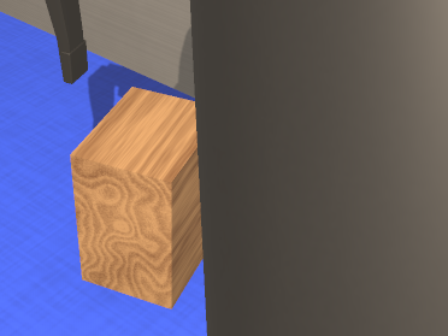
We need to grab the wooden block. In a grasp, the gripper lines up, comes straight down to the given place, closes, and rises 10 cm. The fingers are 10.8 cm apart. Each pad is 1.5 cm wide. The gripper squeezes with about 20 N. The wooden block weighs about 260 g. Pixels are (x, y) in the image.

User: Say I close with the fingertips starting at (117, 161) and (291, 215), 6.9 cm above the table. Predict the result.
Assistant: A finger hits the wooden block on the way in.
